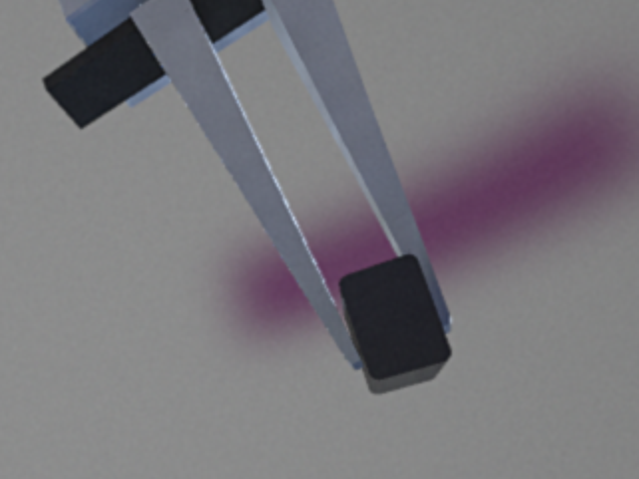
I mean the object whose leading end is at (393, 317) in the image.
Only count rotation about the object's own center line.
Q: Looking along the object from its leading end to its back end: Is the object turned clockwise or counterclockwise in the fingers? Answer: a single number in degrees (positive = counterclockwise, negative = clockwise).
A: -6

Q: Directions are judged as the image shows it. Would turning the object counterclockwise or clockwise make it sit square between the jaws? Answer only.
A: counterclockwise

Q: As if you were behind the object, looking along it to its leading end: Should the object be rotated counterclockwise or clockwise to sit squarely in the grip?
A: clockwise

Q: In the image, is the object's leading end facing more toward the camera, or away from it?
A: toward

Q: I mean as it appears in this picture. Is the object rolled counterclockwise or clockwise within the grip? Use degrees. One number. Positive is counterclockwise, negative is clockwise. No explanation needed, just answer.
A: -6
